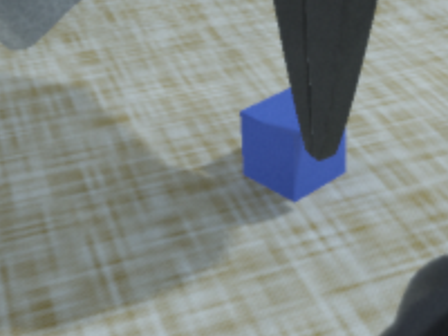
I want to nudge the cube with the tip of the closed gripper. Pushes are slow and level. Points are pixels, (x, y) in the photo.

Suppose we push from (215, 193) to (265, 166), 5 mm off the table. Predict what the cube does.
It slides, and turns clockwise by about 10° (seen from above).
